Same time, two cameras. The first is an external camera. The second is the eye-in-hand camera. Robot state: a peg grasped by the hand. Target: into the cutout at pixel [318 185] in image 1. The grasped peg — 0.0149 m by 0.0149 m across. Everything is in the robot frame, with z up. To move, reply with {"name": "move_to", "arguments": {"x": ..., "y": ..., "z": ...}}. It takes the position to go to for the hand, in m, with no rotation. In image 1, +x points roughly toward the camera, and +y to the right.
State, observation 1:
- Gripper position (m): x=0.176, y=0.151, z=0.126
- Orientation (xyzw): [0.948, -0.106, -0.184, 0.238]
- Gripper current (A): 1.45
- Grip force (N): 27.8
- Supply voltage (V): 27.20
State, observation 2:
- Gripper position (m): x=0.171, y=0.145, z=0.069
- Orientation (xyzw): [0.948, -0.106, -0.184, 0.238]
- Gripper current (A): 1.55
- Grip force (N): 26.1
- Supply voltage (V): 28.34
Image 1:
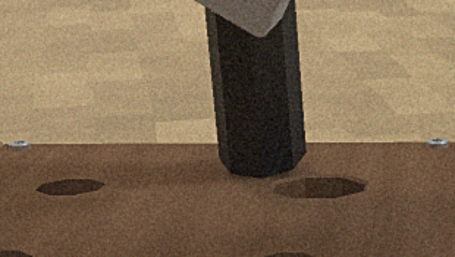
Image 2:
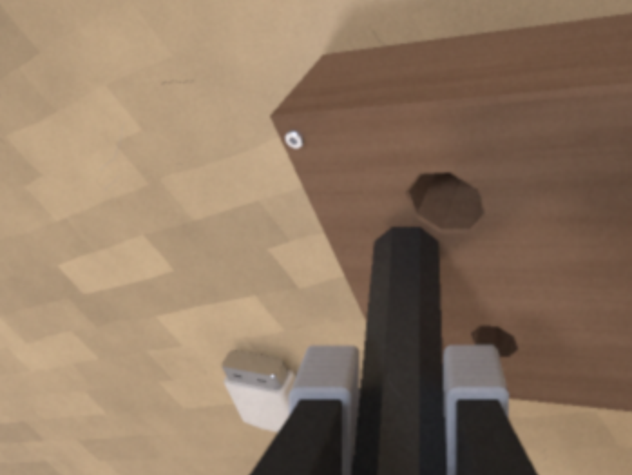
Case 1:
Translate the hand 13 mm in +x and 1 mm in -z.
{"name": "move_to", "arguments": {"x": 0.184, "y": 0.145, "z": 0.068}}
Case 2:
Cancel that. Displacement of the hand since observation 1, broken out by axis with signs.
x=-0.005, y=-0.006, z=-0.057
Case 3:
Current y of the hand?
0.145 m
